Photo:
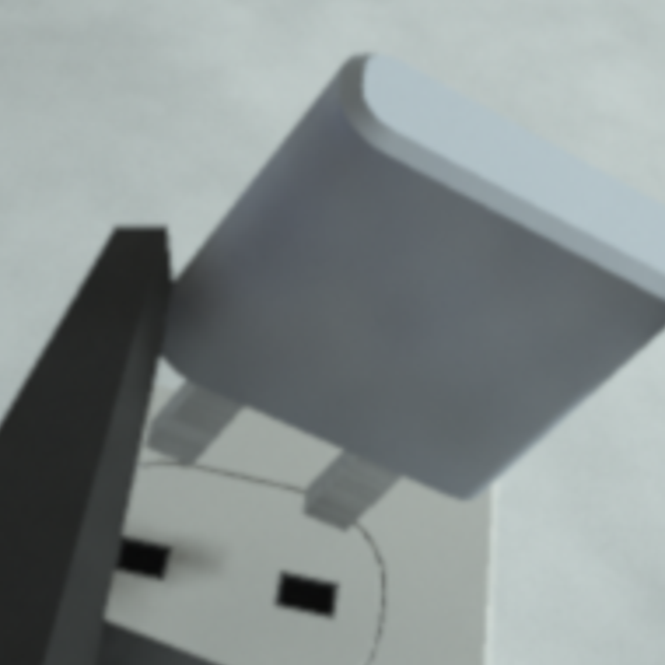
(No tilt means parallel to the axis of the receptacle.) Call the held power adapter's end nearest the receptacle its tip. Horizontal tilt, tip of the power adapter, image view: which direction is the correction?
Right

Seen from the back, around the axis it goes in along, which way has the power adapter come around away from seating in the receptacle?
Counterclockwise

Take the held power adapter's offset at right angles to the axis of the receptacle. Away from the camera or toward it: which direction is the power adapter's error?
Away from the camera.

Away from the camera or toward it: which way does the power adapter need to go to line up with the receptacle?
toward

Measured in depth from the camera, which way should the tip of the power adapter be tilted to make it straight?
Toward the camera

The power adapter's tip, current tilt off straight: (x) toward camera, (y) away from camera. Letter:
y
